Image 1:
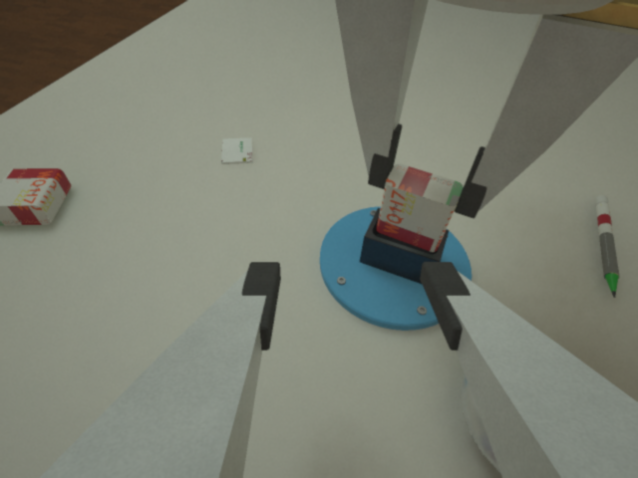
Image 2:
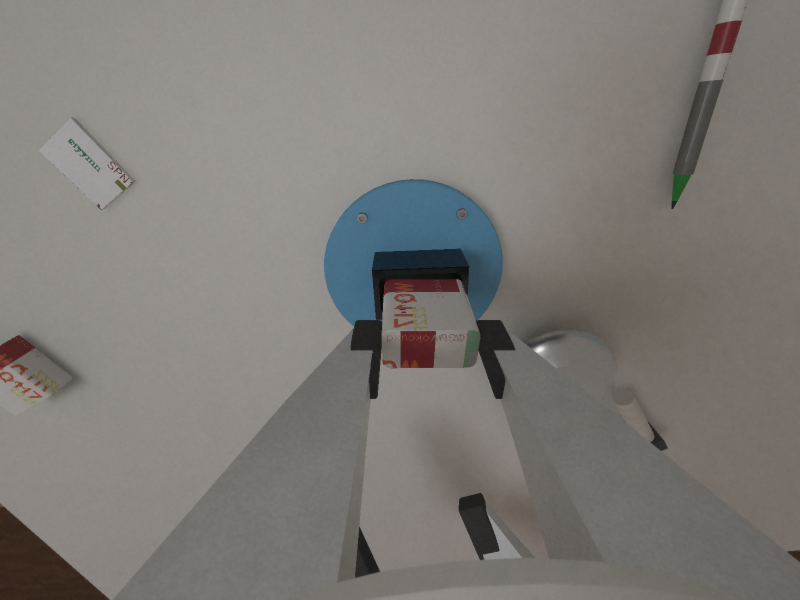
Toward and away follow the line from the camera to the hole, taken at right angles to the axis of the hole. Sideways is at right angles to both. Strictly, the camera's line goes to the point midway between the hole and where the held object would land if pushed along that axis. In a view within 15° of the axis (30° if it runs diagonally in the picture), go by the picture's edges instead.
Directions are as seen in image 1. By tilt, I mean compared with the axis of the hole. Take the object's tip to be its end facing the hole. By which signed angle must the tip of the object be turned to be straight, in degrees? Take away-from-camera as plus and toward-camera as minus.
-4.5°
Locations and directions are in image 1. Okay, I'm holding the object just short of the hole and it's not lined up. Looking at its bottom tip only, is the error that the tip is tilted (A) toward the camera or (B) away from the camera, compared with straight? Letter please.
B
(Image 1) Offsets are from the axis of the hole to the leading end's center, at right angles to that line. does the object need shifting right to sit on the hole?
no
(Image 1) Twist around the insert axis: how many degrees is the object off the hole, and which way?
2.3°, clockwise
